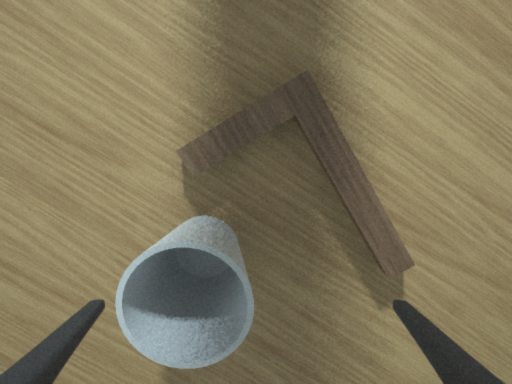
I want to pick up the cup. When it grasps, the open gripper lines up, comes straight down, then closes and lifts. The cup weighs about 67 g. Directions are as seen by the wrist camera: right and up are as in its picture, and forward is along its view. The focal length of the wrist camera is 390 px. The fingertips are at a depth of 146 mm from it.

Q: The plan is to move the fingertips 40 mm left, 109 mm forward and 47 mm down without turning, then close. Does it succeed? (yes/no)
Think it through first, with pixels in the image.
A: Open fingertips: (108, 328) and (273, 328)
Their height above the table: 62 mm
Way in: clear.
The fingers overlap it by 34 mm from their tips.
They meet a corner or a slope.
That's too steep for friction to hold.
Answer: no
